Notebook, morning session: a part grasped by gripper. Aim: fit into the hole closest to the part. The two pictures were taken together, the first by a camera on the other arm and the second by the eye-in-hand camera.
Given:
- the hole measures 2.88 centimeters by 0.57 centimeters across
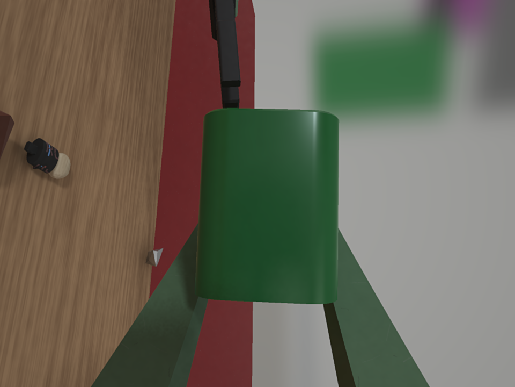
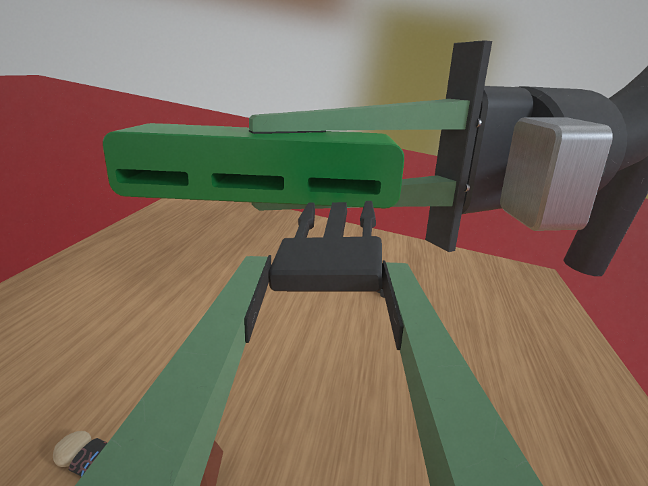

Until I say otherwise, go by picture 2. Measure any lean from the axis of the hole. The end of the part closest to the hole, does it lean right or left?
It leans right.
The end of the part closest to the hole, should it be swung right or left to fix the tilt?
It should be swung left.
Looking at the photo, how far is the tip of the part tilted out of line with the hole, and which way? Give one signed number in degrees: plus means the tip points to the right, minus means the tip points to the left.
5°
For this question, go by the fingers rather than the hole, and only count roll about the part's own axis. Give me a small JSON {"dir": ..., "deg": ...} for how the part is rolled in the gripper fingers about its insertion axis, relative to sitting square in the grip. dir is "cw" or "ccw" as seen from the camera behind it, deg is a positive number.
{"dir": "ccw", "deg": 7}
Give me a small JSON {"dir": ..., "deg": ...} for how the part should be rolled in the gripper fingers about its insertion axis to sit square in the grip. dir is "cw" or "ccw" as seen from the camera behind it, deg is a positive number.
{"dir": "cw", "deg": 7}
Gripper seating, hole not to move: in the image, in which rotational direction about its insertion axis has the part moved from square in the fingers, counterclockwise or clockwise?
Counterclockwise
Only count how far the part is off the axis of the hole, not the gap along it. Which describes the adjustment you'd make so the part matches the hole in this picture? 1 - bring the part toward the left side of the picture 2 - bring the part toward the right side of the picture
2
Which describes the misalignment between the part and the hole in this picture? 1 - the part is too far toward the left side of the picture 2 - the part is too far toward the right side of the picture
1
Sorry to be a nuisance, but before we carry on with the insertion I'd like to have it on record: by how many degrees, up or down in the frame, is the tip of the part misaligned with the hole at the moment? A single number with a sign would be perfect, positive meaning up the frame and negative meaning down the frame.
+7°
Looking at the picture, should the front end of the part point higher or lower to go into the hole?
lower
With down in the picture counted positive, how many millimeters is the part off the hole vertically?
5.8 mm
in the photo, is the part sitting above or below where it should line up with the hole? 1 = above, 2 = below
2
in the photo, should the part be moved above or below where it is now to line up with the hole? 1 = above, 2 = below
1
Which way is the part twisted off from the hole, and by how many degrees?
Counterclockwise, 7°
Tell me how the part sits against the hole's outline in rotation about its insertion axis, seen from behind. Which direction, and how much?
Counterclockwise, 7 degrees
